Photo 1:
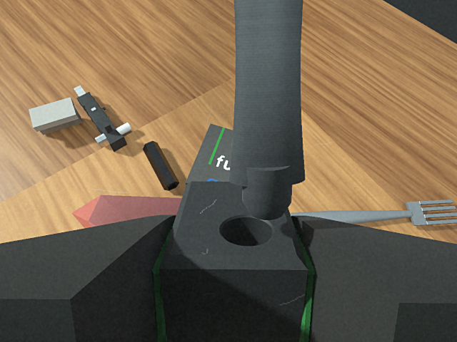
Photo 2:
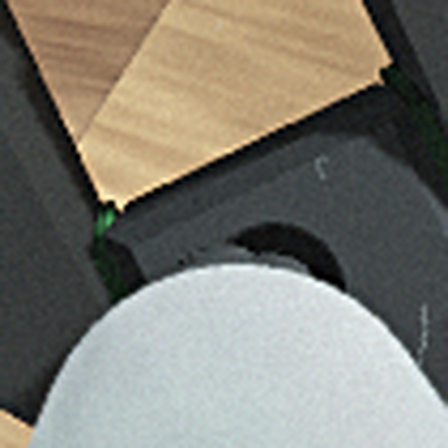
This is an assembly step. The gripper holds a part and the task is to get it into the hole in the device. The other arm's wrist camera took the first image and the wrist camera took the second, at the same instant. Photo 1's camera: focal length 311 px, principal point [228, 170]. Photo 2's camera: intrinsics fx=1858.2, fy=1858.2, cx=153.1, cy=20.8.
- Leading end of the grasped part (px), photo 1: [266, 210]
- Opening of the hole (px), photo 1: [246, 229]
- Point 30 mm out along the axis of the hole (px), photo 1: [251, 36]
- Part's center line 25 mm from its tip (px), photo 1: [268, 40]
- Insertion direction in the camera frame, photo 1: [0.00, 0.92, 0.40]
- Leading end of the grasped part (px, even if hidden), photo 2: [221, 301]
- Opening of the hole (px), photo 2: [274, 293]
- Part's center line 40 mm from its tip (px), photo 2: [235, 430]
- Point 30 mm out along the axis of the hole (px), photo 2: [279, 380]
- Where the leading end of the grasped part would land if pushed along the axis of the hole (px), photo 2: [222, 291]
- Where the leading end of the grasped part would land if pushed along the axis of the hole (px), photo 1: [265, 234]

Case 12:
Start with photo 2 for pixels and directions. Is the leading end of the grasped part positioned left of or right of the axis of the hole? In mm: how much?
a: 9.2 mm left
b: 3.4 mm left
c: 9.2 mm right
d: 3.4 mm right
b

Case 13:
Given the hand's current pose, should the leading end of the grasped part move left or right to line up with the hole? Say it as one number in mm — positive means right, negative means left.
3.4

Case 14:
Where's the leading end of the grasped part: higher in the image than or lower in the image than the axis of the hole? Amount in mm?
Higher, 0.1 mm

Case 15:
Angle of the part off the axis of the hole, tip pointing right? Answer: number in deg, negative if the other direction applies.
-2

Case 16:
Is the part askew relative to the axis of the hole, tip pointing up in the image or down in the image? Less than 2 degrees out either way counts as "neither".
neither

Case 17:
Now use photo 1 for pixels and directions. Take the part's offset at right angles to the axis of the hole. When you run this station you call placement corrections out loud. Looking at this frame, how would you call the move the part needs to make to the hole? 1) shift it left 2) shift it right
1

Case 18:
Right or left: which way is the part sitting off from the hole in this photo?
right

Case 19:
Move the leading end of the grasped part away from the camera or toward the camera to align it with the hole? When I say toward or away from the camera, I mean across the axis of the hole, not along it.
Away

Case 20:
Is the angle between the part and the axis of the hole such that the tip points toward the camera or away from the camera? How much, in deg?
0 degrees
